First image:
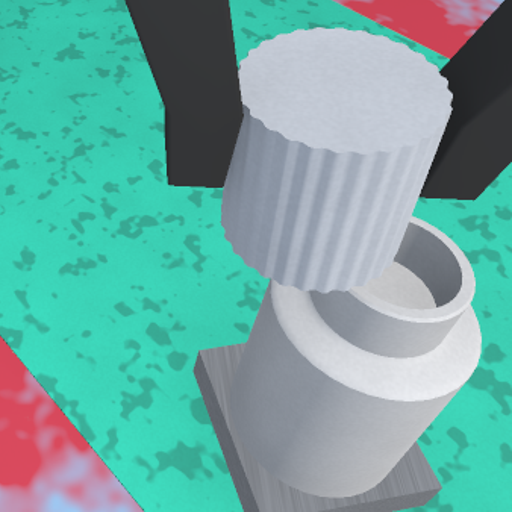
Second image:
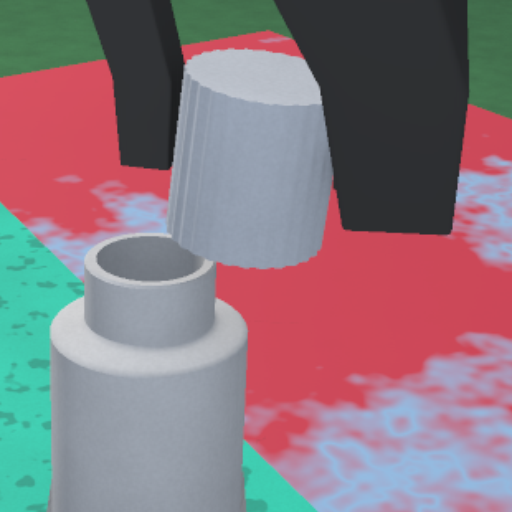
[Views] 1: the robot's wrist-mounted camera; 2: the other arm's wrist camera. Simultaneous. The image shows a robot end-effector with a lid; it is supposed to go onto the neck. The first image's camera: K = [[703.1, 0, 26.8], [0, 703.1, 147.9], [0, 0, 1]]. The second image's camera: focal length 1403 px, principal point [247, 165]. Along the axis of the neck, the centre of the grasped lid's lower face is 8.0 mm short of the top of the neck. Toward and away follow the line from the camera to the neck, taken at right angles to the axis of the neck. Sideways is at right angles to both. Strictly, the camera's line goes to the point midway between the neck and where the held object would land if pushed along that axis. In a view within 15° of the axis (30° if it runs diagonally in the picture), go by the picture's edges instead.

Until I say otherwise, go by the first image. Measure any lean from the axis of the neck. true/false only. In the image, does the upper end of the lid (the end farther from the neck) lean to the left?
true
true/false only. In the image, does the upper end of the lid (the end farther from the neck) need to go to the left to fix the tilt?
false
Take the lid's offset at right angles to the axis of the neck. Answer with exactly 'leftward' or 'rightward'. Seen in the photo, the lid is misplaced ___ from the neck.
leftward
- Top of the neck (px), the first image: [399, 260]
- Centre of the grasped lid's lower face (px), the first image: [306, 223]
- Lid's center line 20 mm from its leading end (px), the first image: [326, 140]
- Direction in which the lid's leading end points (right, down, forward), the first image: [0.12, 0.72, 0.68]
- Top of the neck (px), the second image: [150, 258]
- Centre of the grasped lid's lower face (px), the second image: [243, 232]
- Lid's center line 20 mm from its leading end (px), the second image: [258, 133]
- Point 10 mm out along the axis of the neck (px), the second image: [151, 210]
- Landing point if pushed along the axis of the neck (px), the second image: [242, 271]
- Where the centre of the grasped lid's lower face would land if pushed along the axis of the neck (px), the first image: [295, 251]
